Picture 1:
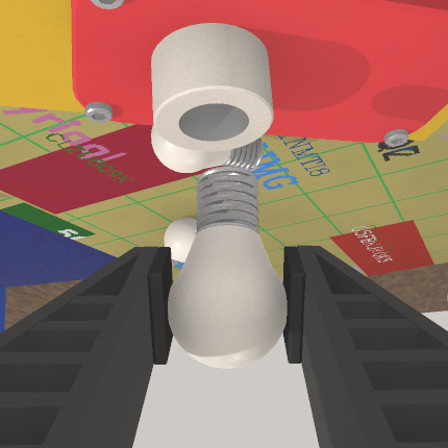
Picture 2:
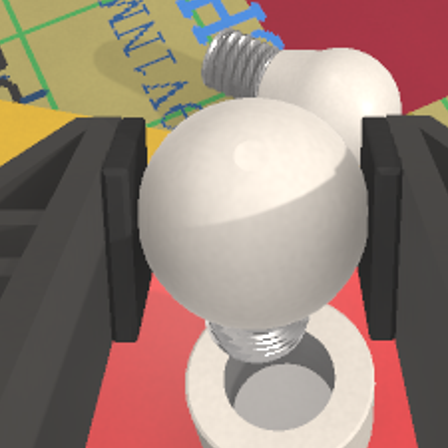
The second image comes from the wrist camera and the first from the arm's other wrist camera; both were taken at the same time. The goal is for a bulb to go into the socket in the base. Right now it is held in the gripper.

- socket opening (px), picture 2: (279, 376)
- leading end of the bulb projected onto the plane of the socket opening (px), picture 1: (224, 131)
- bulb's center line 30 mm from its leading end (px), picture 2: (252, 189)
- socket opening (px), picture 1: (214, 123)
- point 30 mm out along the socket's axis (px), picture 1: (223, 274)
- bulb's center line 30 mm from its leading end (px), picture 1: (227, 333)
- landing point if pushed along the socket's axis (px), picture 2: (263, 352)
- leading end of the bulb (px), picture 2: (257, 315)
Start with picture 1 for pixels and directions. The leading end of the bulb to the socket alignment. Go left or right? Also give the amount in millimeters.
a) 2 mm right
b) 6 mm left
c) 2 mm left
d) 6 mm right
c
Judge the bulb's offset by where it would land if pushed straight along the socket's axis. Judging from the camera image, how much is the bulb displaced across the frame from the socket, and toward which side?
2 mm toward the right
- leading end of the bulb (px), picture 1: (227, 180)
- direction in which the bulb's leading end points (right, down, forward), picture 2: [0.00, 0.46, 0.89]
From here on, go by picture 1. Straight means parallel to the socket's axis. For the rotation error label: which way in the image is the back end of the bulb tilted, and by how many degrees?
Left, 4°
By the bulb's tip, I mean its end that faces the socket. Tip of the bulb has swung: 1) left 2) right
2
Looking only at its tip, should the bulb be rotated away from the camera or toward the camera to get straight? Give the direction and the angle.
Toward the camera, 4°
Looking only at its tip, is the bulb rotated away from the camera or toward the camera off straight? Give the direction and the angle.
Away from the camera, 4°
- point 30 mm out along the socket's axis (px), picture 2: (261, 258)
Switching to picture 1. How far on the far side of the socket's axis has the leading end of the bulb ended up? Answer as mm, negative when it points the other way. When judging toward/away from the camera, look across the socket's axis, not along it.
+3
